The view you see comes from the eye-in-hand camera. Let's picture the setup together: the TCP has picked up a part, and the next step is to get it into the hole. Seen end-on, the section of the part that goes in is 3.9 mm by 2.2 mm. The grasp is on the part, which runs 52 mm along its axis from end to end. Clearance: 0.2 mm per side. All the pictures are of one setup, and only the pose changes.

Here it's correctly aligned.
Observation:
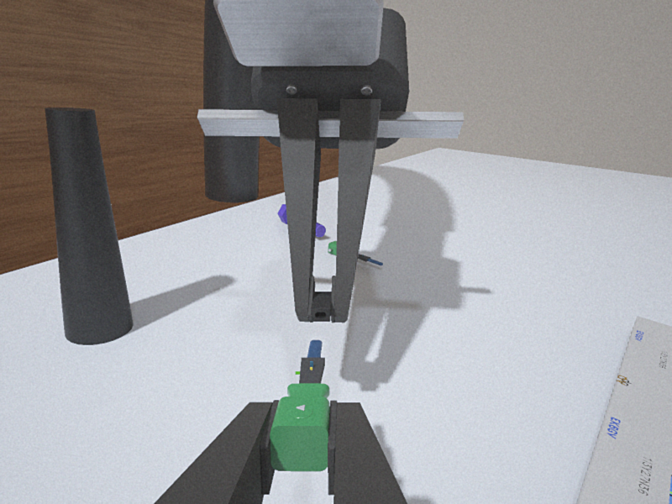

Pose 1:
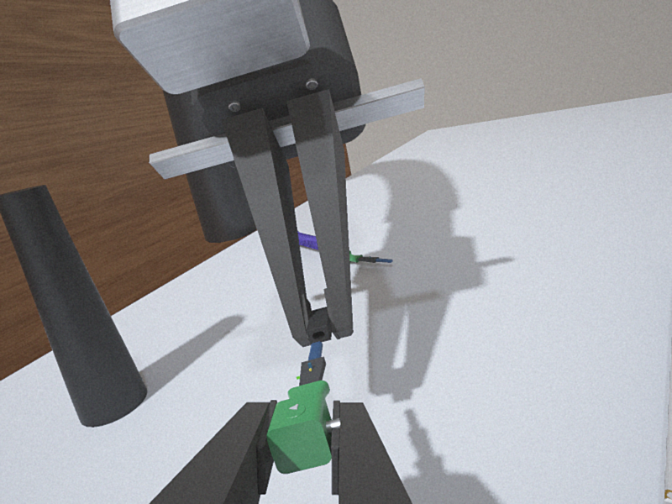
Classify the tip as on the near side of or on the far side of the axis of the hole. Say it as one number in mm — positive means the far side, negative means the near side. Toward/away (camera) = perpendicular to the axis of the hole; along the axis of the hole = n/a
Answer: 0.0
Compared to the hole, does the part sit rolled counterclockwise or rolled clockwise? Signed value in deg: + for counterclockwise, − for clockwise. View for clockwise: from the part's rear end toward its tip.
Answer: 0
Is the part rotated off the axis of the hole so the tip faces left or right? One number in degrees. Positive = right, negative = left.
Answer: 0
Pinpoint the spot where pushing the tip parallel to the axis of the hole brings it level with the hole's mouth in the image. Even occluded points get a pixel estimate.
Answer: (318, 335)
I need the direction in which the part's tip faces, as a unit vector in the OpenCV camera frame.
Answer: [0.02, -0.16, 0.99]
